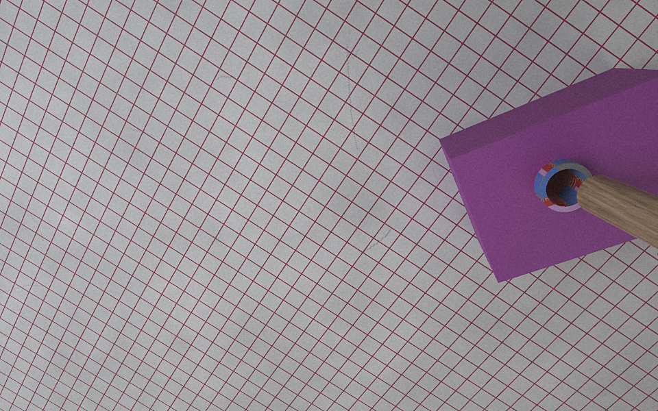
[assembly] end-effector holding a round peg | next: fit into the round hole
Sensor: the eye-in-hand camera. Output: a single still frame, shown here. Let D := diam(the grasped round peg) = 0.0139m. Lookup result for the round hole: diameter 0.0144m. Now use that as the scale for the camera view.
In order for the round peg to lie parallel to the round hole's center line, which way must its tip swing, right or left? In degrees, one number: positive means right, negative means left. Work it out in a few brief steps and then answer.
Tip at (595, 193)
20 mm back along its center line: (633, 210)
If it were straight, that would be at (622, 210)
The difference has a component of 12.0 px right
At about 3.37 px/mm, that's 12.0 / 3.37 = 3.6 mm
Its tail end leans asin(3.6 / 20) = 10° that way, so its tip points left
Final answer: 10
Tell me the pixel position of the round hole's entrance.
(566, 188)
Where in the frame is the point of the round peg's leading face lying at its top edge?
(599, 174)
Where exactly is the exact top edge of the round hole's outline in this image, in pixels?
(570, 168)
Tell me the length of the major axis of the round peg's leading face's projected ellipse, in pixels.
41
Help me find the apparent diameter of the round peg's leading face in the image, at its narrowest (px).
34
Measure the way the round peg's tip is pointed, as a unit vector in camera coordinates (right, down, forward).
[-0.04, -0.30, 0.95]
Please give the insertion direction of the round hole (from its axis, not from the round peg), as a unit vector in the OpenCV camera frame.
[0.13, -0.30, 0.94]
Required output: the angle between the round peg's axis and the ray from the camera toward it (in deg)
36
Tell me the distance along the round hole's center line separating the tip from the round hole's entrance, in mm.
1.4
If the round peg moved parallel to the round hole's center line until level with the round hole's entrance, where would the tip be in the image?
(594, 192)
